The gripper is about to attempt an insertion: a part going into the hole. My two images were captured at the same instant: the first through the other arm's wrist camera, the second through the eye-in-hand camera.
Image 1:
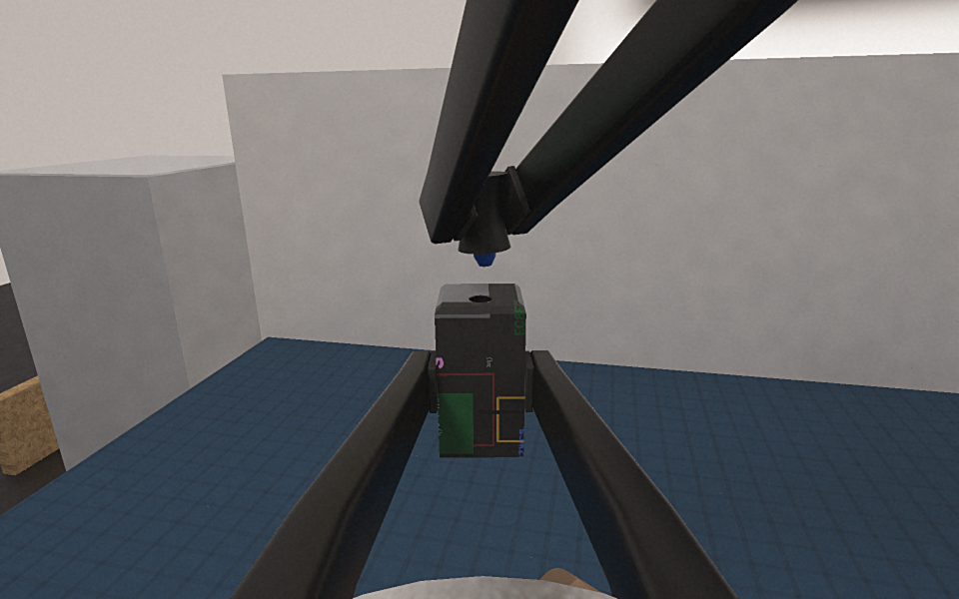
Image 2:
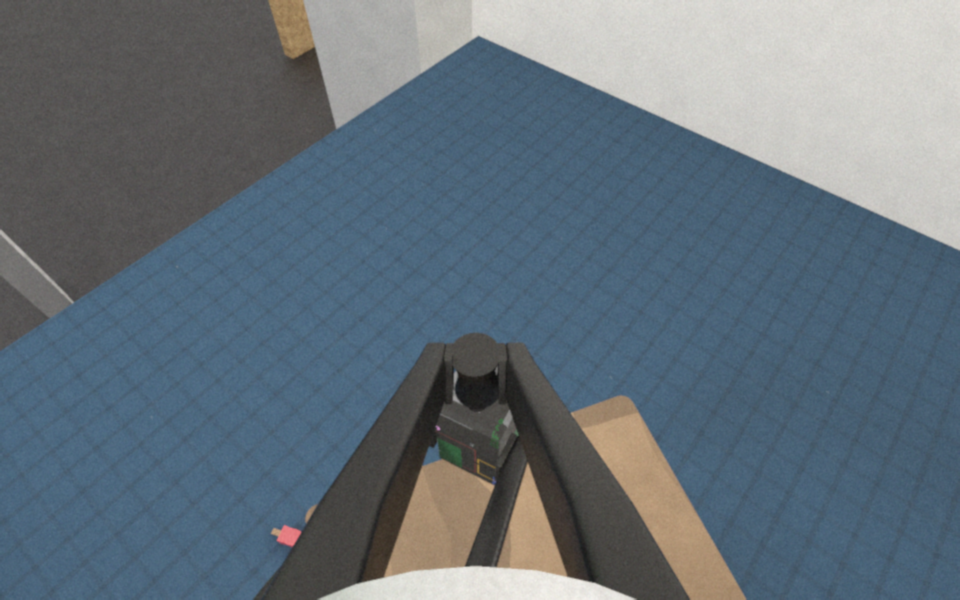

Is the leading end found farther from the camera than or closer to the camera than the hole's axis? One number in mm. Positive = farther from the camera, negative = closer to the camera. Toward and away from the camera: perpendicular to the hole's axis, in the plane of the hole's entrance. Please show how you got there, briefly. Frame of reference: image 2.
Image 2: leading end at (478, 395), hole at (477, 402)
Image 1: leading end at (485, 265), hole at (480, 298)
Let g be the gap along the axis, d the offset away from image 2's camera, and s the offset to the right in image 2
s ≈ 0.5 mm
In image 2 it looks 2.5 mm out along the axis: 0.43 g + 0.9 d = 2.5
In image 1 it looks 9.9 mm out along the axis: 0.95 g + 0.28 d + 0.14 s = 9.9
Solving: g = 11.1 mm, d = -2.5 mm
So: -2.5
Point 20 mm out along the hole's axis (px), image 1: (479, 233)
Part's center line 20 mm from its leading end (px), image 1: (481, 196)
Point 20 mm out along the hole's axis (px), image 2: (477, 376)
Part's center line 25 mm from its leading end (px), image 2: (475, 356)
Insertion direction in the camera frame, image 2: [0.00, 0.59, 0.81]
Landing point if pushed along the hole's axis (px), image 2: (478, 409)
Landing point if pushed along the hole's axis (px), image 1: (485, 300)
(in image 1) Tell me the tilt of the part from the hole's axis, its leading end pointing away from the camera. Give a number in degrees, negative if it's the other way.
0
